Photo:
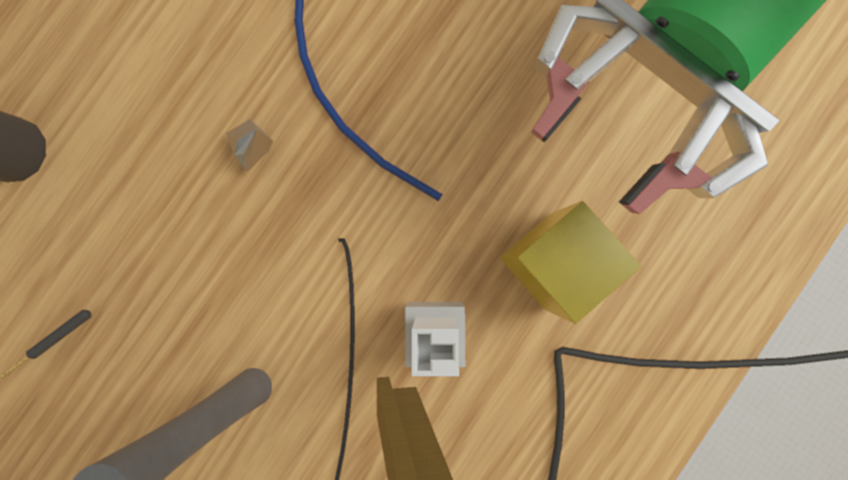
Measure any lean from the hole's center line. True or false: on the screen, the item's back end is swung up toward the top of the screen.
False
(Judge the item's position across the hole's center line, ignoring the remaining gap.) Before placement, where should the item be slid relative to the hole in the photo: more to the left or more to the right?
It should be slid more to the right.
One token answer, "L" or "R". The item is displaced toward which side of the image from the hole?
L
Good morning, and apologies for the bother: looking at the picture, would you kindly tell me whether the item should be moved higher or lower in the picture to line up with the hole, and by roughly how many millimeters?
Higher, by 12 mm
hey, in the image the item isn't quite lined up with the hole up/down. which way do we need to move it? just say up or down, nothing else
up
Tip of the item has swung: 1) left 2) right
1
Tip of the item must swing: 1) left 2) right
2
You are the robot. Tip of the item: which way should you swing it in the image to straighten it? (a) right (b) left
a
